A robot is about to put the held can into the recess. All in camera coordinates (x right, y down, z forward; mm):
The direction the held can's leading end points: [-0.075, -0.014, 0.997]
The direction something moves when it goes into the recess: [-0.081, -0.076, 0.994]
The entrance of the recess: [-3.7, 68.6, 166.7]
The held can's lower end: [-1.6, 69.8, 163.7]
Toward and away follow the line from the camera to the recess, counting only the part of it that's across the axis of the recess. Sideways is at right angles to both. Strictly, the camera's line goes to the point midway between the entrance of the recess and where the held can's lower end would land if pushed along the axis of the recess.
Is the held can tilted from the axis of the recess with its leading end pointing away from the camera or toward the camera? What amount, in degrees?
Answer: away, 4 degrees
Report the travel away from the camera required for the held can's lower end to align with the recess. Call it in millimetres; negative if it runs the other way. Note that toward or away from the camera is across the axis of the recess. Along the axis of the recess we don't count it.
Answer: -1.2
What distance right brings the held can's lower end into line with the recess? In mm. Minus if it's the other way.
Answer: -1.7
